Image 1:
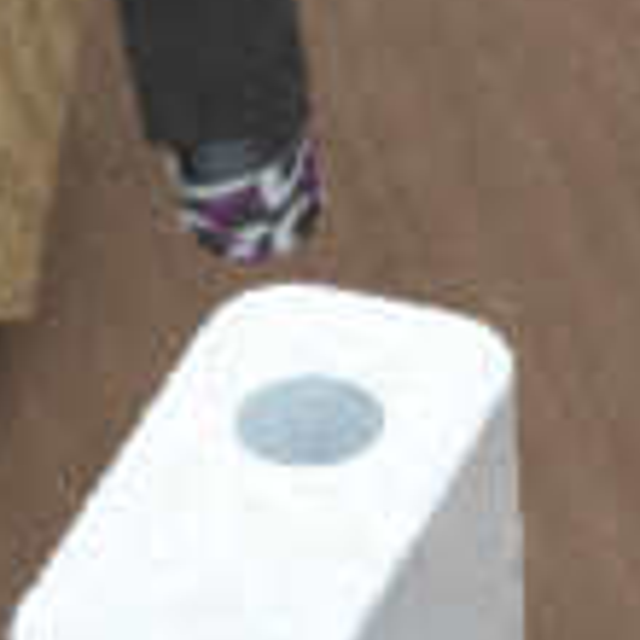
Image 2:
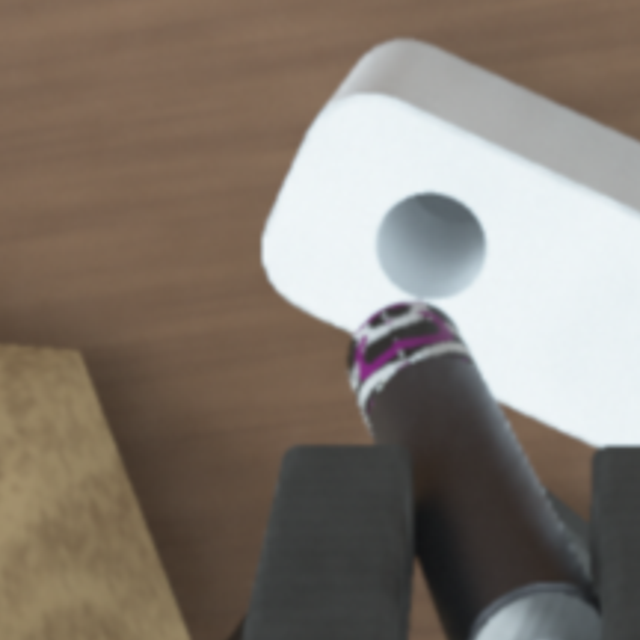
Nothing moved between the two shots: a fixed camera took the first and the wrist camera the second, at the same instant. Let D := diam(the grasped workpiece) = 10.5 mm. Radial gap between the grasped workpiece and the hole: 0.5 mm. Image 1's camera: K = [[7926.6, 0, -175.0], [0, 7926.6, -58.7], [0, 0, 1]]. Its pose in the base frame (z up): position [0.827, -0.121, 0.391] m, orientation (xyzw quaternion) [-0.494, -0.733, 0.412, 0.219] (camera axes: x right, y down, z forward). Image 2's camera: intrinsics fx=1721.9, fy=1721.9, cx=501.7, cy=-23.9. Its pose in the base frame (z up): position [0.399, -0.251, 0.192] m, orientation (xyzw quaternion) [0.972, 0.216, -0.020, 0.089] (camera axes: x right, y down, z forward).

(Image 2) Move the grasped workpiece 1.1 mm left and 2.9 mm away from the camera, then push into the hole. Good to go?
Not yet. That move goes the wrong way. Tilt the grasped workpiece's rear end 20° left, pivoting on its leading end. Move the grasped workpiece 1.1 mm left and 2.9 mm towards the camera. Then guide it straight in.
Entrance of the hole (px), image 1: (309, 420)
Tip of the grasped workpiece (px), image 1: (252, 203)
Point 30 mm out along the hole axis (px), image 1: (287, 92)
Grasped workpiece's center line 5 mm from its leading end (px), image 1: (243, 165)
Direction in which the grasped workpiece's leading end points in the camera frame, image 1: [0.17, 0.58, 0.80]
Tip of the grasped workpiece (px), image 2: (404, 352)
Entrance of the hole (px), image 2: (431, 246)
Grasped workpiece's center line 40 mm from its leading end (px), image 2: (523, 621)
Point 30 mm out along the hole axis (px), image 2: (388, 361)
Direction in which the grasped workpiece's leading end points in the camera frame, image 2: [-0.25, -0.25, 0.94]
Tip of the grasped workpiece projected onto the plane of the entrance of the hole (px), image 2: (431, 275)
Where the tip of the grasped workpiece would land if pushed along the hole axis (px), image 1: (267, 424)
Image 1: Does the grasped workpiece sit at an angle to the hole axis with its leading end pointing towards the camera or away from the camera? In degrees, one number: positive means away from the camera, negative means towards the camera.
19
